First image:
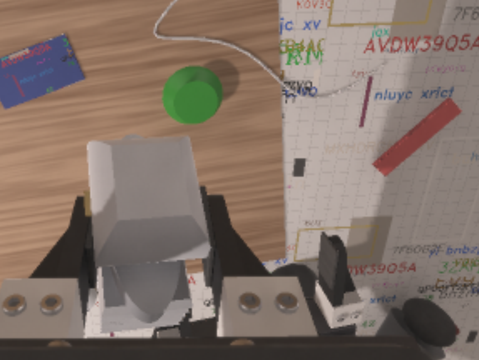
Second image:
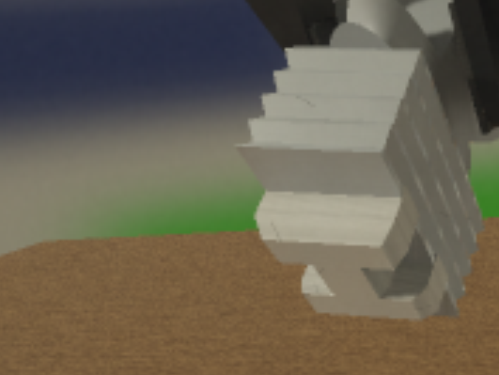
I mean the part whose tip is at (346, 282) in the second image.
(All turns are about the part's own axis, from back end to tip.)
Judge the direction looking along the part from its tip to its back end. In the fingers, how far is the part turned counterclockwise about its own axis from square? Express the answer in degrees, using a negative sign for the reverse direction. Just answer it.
-6.7
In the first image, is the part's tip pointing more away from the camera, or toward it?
Away
